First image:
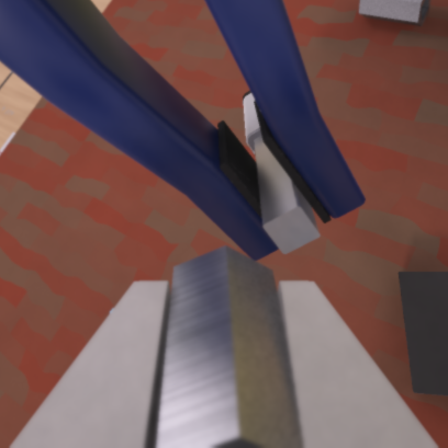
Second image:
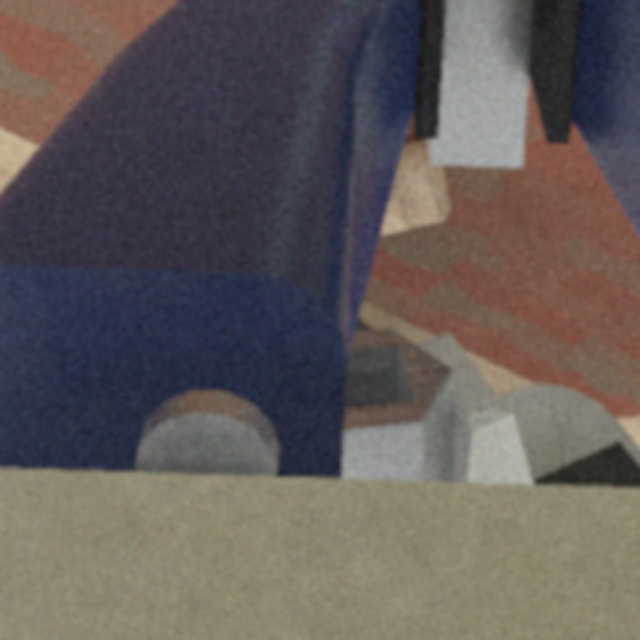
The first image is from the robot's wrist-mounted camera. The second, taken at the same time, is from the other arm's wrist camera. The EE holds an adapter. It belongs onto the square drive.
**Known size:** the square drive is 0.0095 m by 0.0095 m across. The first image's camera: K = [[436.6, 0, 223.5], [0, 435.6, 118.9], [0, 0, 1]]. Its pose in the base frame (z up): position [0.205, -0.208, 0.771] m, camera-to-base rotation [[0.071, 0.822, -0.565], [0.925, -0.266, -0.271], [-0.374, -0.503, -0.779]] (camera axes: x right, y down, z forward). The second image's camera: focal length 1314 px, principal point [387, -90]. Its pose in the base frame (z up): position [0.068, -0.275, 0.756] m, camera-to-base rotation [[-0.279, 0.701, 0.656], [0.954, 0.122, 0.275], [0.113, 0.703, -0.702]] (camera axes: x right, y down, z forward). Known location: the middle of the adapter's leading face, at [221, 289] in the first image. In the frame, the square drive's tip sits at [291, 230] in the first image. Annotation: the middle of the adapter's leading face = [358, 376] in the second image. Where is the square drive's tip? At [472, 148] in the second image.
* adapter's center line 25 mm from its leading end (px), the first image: [228, 440]
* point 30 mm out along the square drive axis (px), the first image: [316, 348]
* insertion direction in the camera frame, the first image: [0.02, -0.37, 0.93]
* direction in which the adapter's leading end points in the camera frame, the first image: [-0.04, -0.38, 0.92]
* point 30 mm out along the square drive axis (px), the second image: [457, 408]
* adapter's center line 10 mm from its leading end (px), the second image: [358, 464]
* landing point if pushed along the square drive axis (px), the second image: [365, 185]
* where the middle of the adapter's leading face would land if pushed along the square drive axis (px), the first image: [223, 221]

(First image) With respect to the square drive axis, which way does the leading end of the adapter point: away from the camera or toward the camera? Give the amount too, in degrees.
toward, 1°

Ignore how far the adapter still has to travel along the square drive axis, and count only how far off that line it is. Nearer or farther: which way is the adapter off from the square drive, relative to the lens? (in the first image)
Nearer

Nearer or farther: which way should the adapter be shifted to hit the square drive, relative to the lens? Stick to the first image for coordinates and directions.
Farther

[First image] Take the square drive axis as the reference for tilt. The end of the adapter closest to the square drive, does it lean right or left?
It leans left.

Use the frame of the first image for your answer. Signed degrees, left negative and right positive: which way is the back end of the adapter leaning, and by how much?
+3°

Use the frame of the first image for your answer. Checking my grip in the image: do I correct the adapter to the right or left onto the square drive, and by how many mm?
Right, 14.6 mm

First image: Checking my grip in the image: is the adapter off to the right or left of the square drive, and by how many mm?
Left, 14.6 mm

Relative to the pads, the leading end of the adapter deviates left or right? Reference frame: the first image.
left

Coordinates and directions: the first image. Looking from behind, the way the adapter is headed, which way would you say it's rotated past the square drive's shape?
Clockwise.

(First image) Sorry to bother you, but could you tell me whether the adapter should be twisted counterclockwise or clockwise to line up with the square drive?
Counterclockwise

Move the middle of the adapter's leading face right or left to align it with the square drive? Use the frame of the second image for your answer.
right

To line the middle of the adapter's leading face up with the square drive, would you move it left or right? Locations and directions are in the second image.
right
